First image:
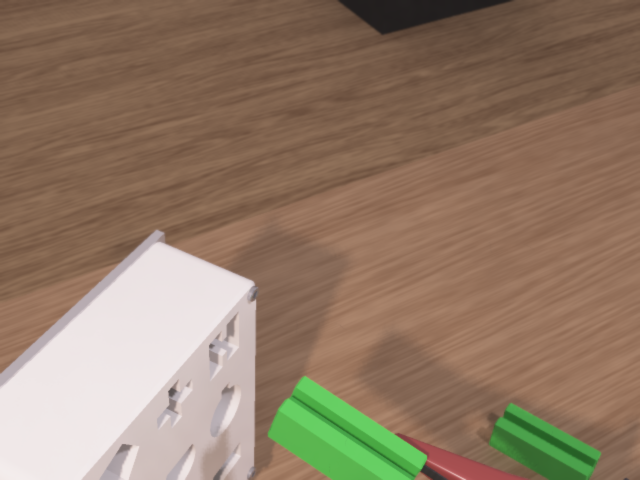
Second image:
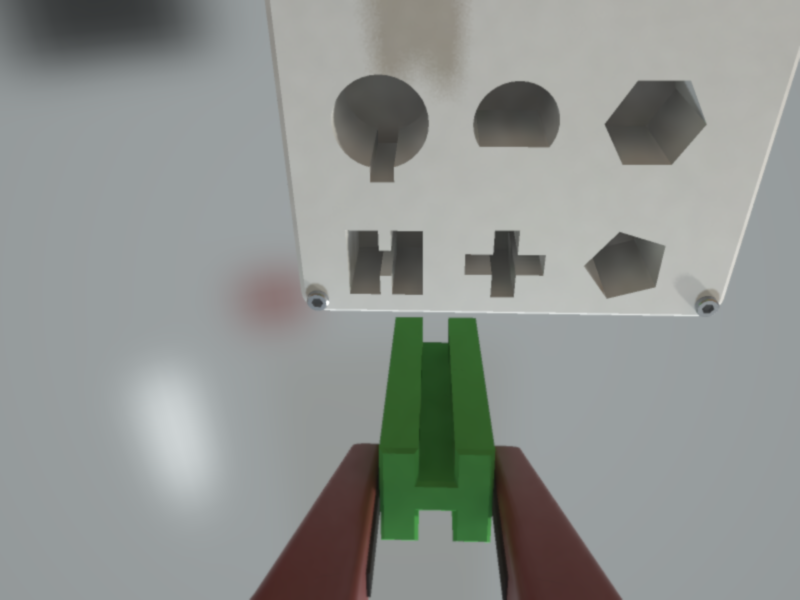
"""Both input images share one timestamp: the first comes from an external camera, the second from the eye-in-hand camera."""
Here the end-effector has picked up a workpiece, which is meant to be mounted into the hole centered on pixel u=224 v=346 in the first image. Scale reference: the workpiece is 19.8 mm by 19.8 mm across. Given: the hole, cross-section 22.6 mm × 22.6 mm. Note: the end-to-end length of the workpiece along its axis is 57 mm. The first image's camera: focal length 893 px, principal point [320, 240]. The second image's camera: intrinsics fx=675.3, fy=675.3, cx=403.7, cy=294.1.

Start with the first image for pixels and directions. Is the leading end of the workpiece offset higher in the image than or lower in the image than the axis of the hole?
Lower

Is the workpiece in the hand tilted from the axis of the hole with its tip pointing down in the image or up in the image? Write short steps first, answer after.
Tip at [284, 405]
50 mm back along its center line: [392, 476]
If it were straight, that would be at [400, 459]
The difference has a component of 19.4 px down in the image
At about 2.68 px/mm, that's 19.4 / 2.68 = 7.2 mm
Its rear end leans asin(7.2 / 50) = 8° that way, so its tip points up in the image
=> Up

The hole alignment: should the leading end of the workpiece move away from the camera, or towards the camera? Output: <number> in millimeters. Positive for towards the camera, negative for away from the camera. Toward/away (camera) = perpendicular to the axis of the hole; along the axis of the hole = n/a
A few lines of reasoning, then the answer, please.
The first image: tip at [284, 405], hole at [224, 346]
The second image: tip at [435, 352], hole at [385, 263]
Let g be the gap along the axis, d the offset away from the first image's camera, and s the offset downward in the first image
s ≈ 11.2 mm
In the first image it looks 31.4 mm out along the axis: 0.93 g + 0.37 d - 0.01 s = 31.4
In the second image it looks 20.6 mm out along the axis: 0.54 g - 0.61 d - 0.58 s = 20.6
Solving: g = 38.1 mm, d = -10.7 mm
=> -10.7

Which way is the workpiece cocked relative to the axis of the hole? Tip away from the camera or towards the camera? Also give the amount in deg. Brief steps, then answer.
If it were straight, the workpiece would be seen about 73° from end-on
It's seen about 84° from end-on
Its rear end leans 84 - 73 = 11° away from the camera, so its tip points towards the camera
=> 11° towards
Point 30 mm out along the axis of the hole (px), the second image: [377, 324]
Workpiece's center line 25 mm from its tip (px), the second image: [435, 403]
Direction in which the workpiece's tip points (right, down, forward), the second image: [0.04, -0.37, 0.93]
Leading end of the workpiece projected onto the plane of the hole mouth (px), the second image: [436, 269]
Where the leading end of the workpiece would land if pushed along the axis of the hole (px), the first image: [203, 367]
